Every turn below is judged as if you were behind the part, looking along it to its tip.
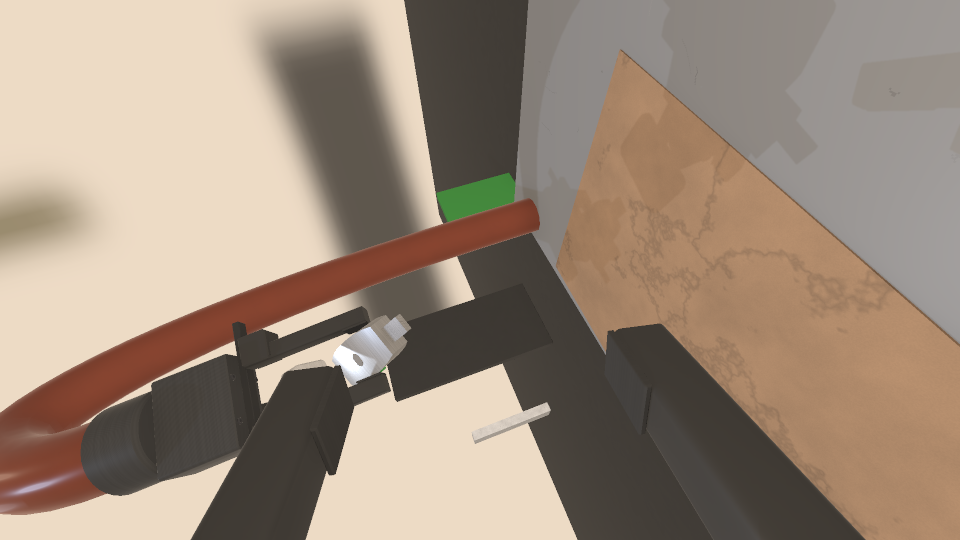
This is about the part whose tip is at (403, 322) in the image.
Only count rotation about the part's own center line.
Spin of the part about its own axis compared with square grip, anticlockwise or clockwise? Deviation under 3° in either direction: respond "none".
Clockwise
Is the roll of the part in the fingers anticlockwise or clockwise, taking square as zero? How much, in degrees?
Clockwise, 26°
